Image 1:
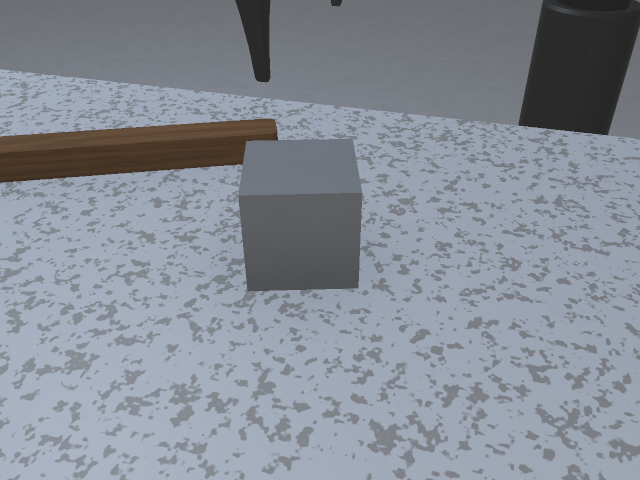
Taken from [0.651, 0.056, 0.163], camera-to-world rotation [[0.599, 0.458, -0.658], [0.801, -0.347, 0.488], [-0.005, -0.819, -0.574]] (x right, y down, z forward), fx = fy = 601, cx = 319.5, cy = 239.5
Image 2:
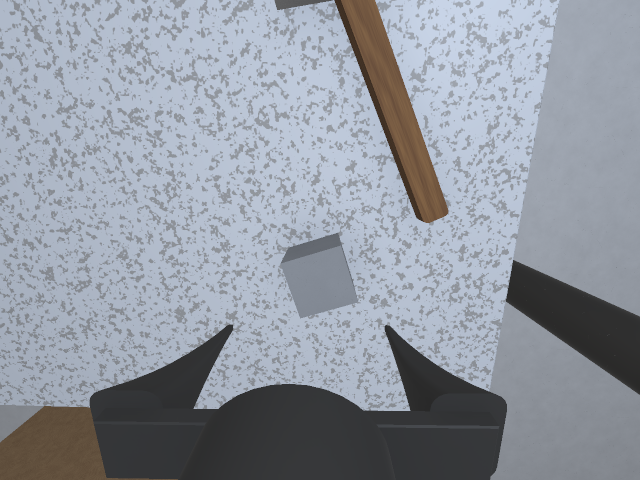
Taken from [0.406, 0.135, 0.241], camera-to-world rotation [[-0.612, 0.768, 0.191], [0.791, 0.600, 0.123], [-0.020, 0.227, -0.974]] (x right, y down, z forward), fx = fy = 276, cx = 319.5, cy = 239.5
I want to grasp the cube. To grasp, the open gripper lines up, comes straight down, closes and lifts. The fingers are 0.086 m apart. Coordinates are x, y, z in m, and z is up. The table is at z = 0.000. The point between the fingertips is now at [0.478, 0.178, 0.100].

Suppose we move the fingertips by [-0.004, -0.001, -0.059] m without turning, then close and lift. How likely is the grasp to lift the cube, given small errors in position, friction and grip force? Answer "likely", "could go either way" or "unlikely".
likely
